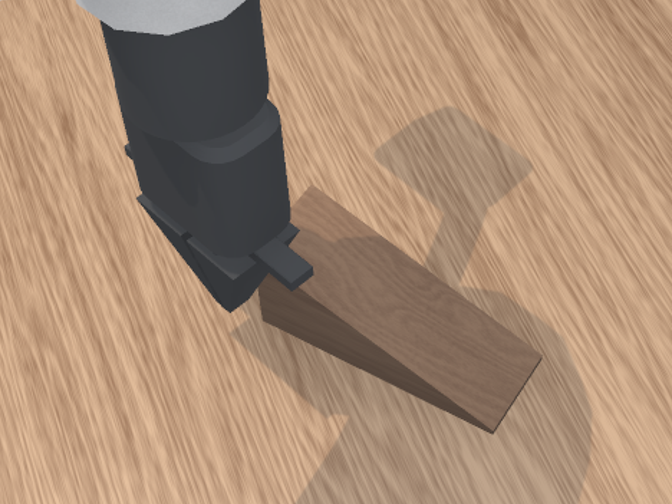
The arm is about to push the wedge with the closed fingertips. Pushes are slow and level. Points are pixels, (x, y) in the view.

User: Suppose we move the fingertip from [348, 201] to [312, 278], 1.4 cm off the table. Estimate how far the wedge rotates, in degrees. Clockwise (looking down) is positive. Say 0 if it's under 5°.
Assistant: -26
